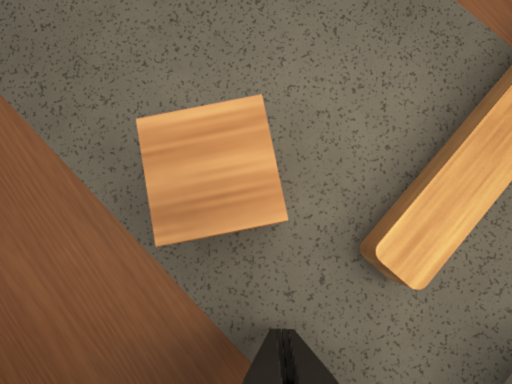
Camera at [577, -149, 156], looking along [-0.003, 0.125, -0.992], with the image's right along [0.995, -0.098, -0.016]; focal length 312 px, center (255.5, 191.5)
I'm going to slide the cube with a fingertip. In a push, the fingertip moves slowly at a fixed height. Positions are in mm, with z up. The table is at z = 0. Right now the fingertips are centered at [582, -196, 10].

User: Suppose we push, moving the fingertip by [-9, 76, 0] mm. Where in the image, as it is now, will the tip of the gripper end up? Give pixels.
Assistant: [245, 170]

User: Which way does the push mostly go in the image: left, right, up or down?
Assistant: up

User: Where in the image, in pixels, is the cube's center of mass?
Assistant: [219, 179]

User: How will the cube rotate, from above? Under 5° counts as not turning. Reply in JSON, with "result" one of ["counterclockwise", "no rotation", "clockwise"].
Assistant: {"result": "counterclockwise"}
